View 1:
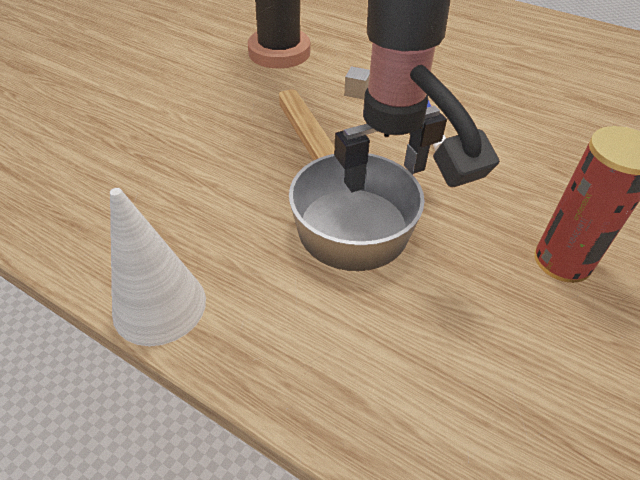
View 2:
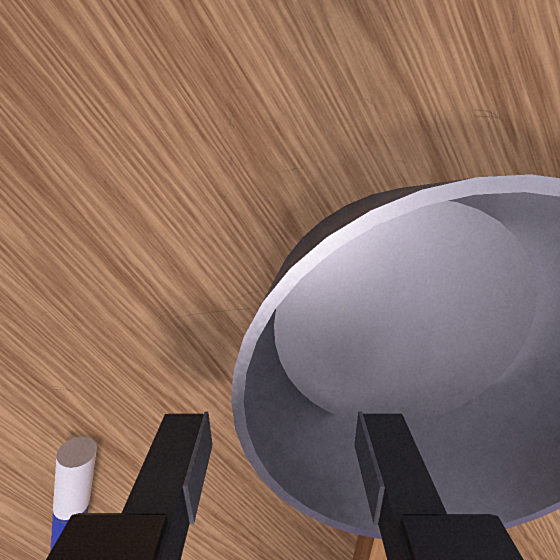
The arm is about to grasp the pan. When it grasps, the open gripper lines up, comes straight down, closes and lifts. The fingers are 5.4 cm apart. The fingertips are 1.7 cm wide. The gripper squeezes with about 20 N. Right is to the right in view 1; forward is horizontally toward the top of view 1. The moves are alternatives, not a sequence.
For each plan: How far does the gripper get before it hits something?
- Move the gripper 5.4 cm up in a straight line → All the way
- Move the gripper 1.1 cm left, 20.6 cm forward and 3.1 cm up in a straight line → About 1.5 cm
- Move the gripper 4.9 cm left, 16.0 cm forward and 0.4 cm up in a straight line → About 1.5 cm
